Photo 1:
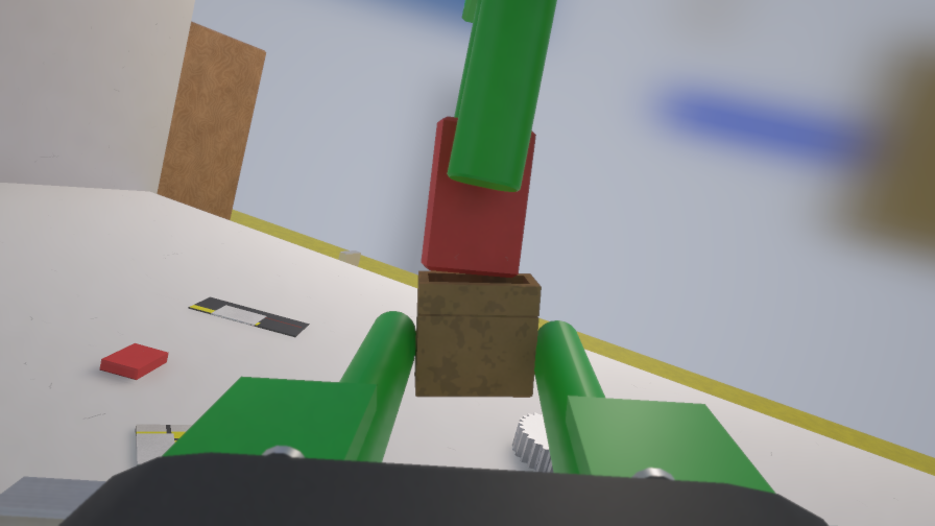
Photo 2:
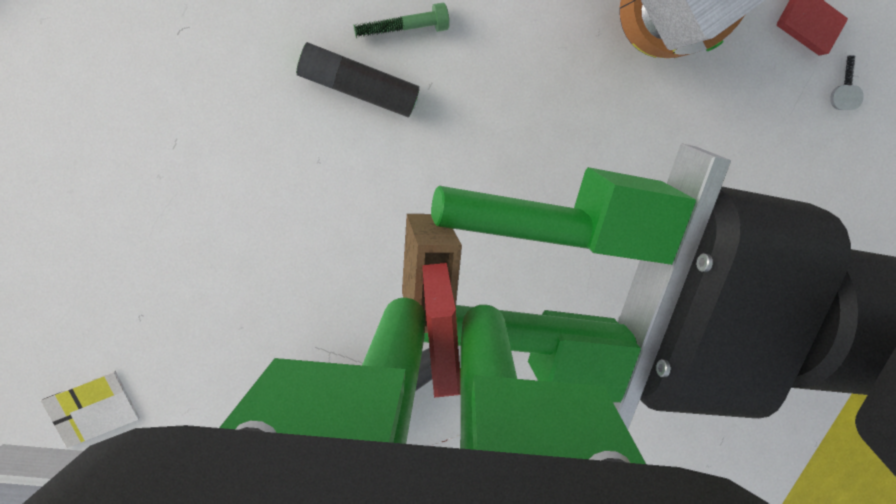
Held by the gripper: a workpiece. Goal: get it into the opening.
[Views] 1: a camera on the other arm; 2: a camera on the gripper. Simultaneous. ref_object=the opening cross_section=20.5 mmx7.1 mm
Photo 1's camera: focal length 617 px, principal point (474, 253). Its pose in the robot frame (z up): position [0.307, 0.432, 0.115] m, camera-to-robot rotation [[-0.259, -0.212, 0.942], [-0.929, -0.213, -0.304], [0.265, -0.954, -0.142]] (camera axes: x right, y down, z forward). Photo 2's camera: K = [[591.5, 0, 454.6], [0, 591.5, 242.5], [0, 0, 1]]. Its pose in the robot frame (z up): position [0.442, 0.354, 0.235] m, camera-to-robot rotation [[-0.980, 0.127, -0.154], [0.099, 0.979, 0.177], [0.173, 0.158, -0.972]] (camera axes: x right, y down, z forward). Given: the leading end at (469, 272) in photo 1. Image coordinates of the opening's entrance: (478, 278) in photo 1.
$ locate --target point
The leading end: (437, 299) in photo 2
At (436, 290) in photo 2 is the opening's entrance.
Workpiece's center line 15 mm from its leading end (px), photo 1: (477, 199)
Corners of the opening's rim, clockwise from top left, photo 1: (427, 272), (523, 275), (530, 284), (429, 281)
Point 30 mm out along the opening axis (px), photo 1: (486, 130)
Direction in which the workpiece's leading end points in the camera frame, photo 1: [-0.12, 0.99, 0.08]
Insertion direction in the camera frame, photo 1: [-0.06, 0.98, 0.20]
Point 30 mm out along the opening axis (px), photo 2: (460, 355)
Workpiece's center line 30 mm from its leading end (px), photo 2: (444, 355)
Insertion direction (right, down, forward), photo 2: [-0.19, -0.37, 0.91]
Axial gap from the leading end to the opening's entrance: 1.2 mm
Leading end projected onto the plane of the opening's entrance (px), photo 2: (436, 297)
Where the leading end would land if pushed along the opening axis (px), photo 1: (468, 278)
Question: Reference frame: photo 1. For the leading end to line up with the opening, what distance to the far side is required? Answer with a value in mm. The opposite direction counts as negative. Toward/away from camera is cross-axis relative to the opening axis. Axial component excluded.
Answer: 0.5
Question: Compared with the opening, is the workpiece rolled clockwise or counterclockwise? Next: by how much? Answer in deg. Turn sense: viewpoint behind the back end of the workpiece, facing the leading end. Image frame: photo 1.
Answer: Counterclockwise, 8.5°
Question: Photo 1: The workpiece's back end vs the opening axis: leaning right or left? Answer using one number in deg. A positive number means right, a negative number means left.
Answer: 3.7
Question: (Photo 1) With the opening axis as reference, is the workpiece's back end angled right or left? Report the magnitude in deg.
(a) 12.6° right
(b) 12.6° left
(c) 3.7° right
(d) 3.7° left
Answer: c
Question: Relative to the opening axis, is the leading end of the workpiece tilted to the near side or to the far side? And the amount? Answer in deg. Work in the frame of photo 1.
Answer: Near side, 7.5°
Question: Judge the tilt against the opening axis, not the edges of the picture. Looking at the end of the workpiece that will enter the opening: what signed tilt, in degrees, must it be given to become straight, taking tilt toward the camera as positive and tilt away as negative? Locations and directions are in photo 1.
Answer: -7.5°
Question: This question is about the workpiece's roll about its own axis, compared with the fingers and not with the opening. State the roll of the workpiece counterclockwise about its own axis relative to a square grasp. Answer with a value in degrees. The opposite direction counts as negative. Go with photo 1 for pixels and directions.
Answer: 9.1
